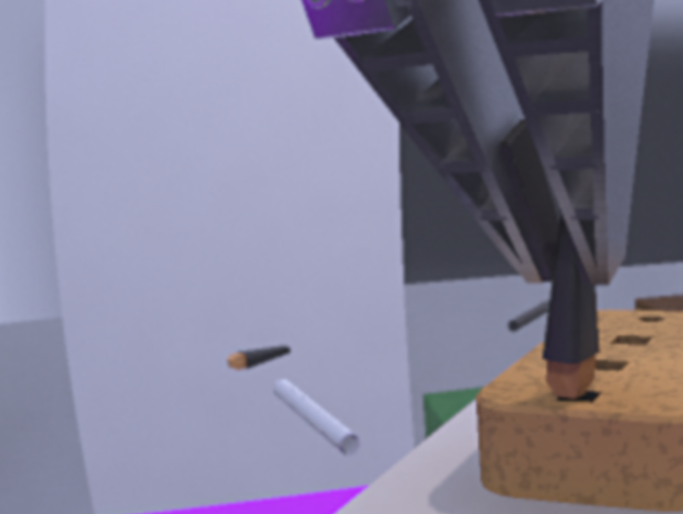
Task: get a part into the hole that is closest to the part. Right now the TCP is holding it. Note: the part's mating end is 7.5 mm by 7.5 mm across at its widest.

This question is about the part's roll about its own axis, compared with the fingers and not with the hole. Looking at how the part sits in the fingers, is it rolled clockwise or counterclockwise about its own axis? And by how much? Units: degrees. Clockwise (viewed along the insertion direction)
Unclear from this view: probably between 24.0 degrees clockwise and 5.0 degrees counterclockwise. I'd look again from closer, or from another side.

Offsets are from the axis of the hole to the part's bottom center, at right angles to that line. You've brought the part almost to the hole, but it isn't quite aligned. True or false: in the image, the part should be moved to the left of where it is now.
False

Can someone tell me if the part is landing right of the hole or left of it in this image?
It's landing left of it.

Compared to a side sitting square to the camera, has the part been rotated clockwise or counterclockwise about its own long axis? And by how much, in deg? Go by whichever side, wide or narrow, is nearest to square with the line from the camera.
Unclear from this view: somewhere between 38.0 degrees clockwise and 9.0 degrees clockwise. I'd look again from closer, or from another side.

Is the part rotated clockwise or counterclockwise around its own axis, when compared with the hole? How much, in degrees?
Hard to tell from this view: somewhere between 31.0 degrees clockwise and 3.0 degrees clockwise. I'd look again from closer, or from another side.

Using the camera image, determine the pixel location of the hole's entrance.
(578, 395)

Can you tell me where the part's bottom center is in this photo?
(570, 394)

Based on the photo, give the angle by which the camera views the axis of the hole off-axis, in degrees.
72.5

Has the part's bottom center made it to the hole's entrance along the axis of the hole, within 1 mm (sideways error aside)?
Yes

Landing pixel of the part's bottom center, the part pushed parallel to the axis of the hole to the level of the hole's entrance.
(570, 395)

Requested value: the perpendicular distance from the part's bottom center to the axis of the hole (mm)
1.8
